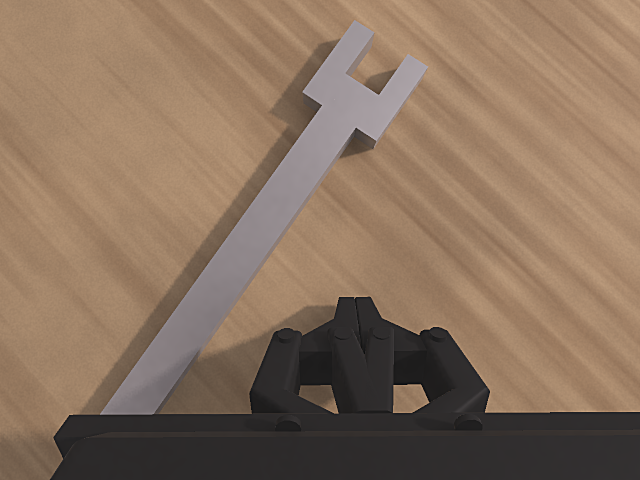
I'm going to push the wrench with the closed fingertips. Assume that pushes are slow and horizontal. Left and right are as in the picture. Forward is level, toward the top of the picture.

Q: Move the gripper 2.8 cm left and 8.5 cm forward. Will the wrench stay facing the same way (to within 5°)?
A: No

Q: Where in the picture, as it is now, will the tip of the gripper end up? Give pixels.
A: (273, 67)

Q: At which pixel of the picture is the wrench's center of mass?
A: (266, 222)

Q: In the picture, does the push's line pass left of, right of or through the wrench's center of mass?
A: Right of it
